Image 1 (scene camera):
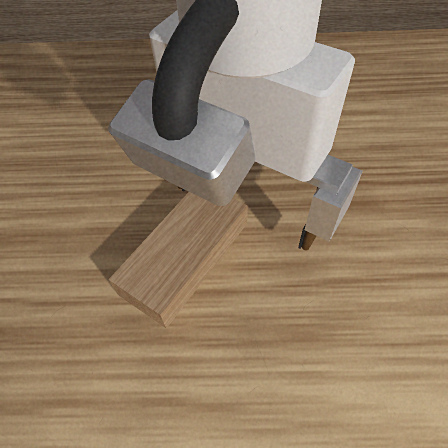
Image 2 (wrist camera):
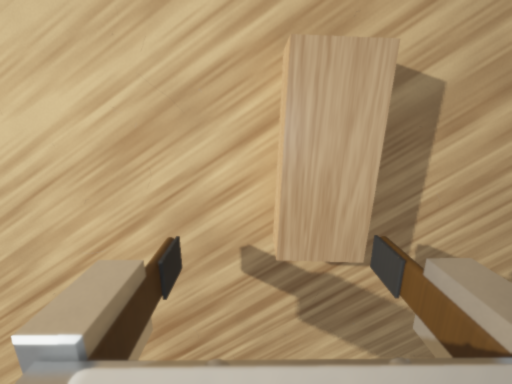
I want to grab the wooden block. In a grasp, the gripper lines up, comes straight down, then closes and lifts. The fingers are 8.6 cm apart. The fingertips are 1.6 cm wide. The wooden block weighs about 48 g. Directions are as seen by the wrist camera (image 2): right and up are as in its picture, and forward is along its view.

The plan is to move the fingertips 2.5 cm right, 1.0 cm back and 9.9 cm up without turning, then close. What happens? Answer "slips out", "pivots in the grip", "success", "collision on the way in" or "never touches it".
never touches it

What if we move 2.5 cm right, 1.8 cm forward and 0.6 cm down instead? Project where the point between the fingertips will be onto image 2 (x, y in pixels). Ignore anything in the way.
(321, 254)

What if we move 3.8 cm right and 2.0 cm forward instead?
(344, 242)
